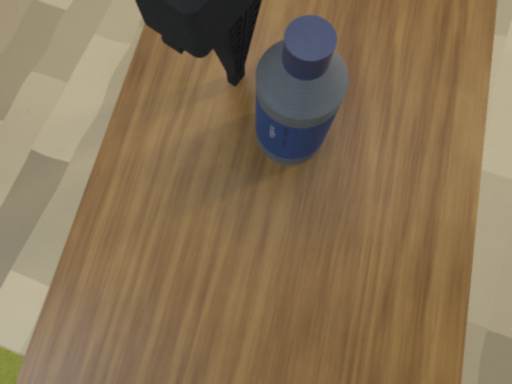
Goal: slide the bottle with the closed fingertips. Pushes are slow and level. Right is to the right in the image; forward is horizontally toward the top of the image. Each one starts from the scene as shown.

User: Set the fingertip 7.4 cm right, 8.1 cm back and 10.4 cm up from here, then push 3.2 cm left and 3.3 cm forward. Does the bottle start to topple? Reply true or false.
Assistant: true

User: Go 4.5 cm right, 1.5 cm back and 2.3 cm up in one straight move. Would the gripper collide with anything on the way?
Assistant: Yes.

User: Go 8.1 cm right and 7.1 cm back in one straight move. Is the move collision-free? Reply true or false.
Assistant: false
